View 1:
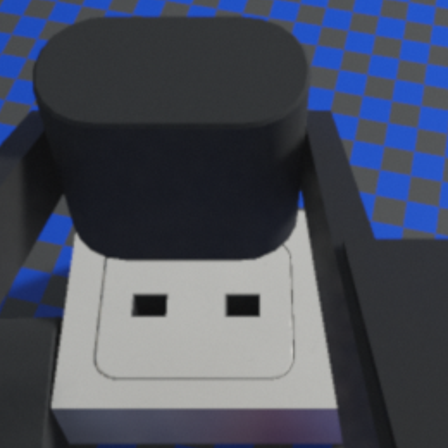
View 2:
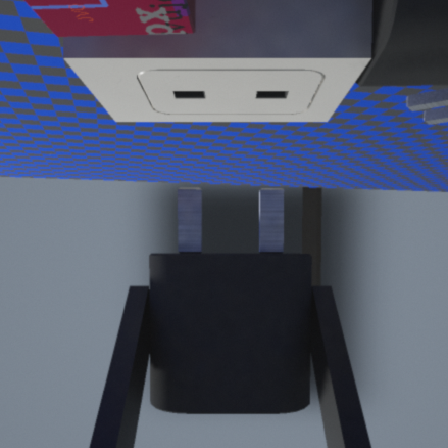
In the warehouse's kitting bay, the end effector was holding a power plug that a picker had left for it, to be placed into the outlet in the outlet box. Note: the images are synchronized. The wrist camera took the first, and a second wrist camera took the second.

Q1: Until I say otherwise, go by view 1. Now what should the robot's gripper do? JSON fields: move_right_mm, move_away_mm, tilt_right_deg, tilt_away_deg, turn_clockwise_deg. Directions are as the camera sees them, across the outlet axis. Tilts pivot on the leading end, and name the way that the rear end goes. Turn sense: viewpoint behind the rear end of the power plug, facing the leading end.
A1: {"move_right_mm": 0.0, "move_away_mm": 0.2, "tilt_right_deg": 0, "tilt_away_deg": 0, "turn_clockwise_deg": 0}
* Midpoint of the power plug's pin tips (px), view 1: (190, 253)
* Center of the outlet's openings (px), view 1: (196, 305)
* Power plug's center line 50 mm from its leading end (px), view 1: (175, 101)
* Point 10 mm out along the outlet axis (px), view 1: (193, 285)
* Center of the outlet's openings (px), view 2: (230, 95)
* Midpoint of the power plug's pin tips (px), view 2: (230, 188)
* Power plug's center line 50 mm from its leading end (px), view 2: (230, 371)
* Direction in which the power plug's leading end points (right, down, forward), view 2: [0.00, -1.00, -0.07]
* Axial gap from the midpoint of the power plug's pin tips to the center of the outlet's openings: 24.8 mm
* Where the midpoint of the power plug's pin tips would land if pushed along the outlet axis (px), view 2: (230, 94)
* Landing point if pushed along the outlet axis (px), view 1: (195, 306)
